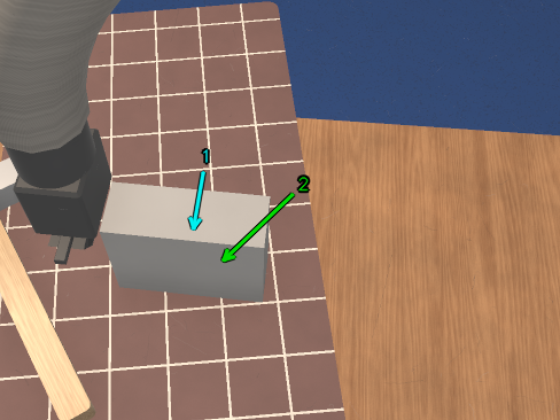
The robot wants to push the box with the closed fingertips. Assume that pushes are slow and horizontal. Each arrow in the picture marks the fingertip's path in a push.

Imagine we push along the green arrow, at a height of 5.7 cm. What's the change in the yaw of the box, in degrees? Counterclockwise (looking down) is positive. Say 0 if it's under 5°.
-37
